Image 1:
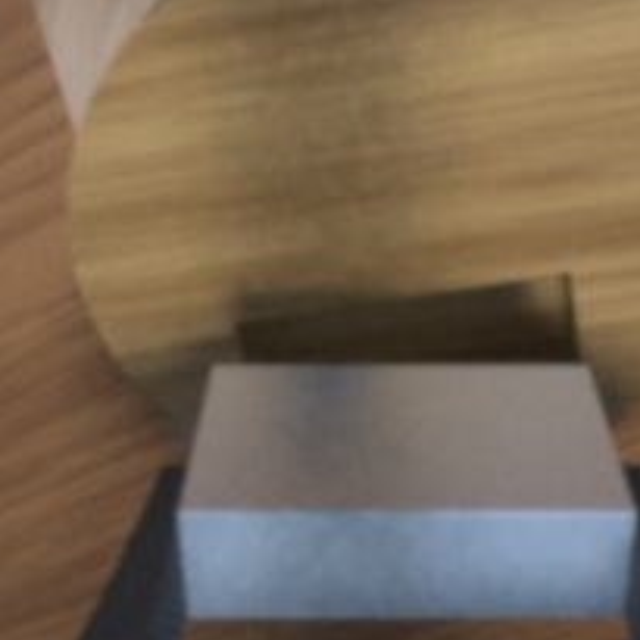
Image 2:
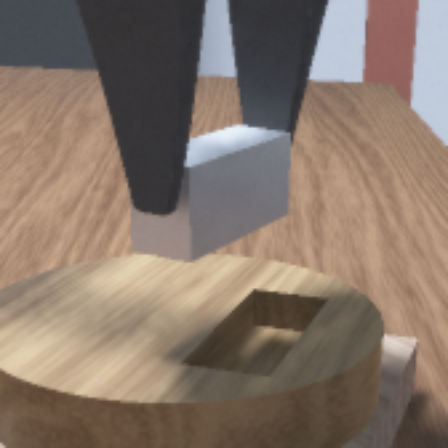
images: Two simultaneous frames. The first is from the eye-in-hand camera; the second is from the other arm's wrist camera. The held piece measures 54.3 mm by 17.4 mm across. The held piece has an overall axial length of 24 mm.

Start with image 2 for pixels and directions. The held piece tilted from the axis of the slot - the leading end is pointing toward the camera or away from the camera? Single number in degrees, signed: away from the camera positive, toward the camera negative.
0

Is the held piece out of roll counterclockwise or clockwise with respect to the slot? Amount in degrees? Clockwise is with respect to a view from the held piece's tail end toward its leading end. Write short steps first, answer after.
Across its leading end, its midline runs from (188, 226) to (243, 236)
Matched to the slot, that would run from (186, 227) to (246, 235)
So it's rolled about 10° clockwise
Answer: Clockwise, 10 degrees

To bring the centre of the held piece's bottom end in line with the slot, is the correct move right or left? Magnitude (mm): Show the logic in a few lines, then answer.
Leading end at (216, 231), slot at (261, 328)
Gap along the axis ≈ 27.5 mm
Pushed straight in, it lands at (216, 323)
Its miss has a component of 44.8 px left
Scale that way ≈ 3.52 px/mm
Offset = 44.8 / 3.52 = 12.7 mm
Answer: Right, 12.7 mm

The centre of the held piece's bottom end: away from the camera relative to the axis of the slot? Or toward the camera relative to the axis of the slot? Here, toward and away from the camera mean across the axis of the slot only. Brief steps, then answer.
Image 2: leading end at (216, 231), slot at (261, 328)
Image 1: leading end at (399, 412), slot at (411, 352)
Let g be the gap along the axis, d the offset away from image 2's camera, and s the offset to the right in image 2
s ≈ -12.7 mm
In image 2 it looks 26.7 mm out along the axis: 0.93 g + 0.38 d + 0.01 s = 26.7
In image 1 it looks -2.3 mm across the axis (right is positive): 0.9 d + 0.43 s = -2.3
Solving: g = 27.4 mm, d = 3.5 mm
Answer: Away
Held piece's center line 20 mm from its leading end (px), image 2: (215, 160)
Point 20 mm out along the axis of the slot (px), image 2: (262, 262)
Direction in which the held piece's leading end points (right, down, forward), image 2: [-0.06, 0.92, 0.39]
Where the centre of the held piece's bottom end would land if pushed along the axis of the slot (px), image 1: (394, 294)
